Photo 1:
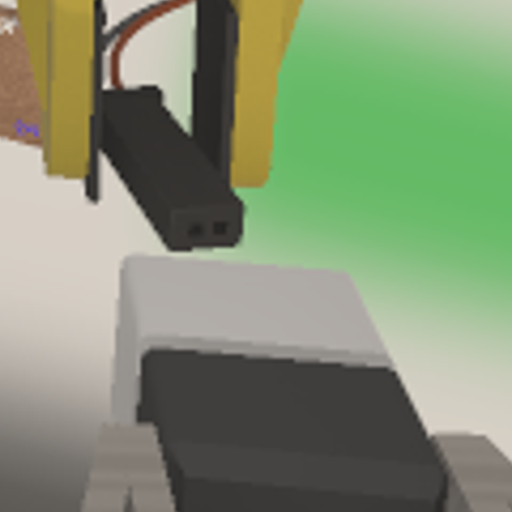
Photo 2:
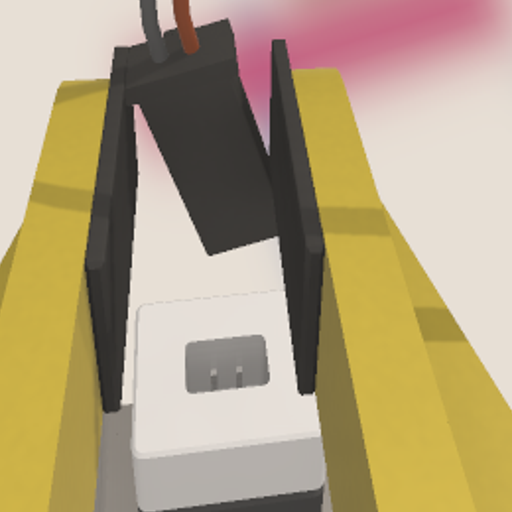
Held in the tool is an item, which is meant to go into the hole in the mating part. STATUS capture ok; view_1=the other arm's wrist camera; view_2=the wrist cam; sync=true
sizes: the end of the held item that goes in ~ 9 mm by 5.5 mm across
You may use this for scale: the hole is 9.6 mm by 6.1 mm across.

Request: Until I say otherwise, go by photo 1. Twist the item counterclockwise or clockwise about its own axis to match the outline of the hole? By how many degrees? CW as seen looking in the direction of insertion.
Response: 0.2° clockwise

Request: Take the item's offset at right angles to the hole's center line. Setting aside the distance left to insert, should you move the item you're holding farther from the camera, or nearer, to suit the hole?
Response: Nearer

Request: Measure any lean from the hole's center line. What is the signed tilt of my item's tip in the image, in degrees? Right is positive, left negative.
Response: 14.2°

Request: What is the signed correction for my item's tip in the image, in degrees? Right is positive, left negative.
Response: -14.2°

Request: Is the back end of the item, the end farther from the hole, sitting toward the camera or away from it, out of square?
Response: Toward the camera

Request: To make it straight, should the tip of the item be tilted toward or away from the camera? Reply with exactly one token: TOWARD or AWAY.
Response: TOWARD
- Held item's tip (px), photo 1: (207,229)
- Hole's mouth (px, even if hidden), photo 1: (228,343)
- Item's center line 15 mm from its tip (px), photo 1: (150,151)
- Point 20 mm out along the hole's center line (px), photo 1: (187,213)
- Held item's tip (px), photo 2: (246,225)
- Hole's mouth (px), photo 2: (226,363)
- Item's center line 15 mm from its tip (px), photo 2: (206,127)
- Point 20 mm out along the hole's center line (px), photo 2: (225,244)
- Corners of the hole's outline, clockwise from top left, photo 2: (184,342), (264,333), (270,384), (185,394)
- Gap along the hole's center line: 20.3 mm
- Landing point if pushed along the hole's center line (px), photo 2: (245,344)
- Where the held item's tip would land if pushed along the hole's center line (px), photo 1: (252,363)

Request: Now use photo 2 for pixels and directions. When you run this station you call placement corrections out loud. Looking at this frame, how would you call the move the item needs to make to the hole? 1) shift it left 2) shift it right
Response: 1

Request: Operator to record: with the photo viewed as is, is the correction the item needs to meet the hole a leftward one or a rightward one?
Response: Leftward

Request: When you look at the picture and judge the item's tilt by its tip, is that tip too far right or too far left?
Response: The tip is too far right.

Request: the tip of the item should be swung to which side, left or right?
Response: left
